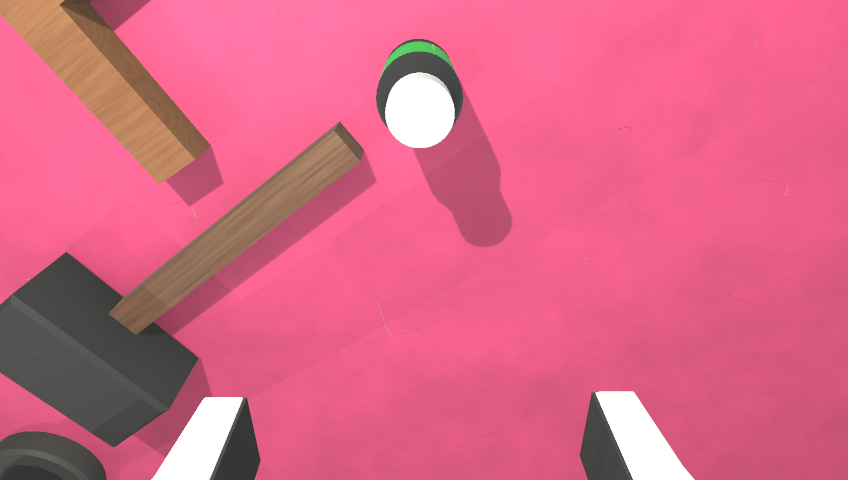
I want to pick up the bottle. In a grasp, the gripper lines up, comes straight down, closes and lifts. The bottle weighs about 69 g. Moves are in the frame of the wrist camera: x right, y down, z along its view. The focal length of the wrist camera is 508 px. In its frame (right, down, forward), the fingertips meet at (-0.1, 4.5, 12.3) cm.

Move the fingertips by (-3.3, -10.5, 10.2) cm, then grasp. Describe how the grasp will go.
A finger hits the bottle on the way in.

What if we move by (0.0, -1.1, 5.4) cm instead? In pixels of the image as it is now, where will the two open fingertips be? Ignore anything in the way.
(306, 340) and (536, 337)

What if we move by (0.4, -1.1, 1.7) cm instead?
(288, 366) and (579, 362)

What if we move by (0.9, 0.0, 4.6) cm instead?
(327, 378) and (568, 374)

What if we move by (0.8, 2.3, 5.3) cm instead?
(328, 439) and (559, 435)
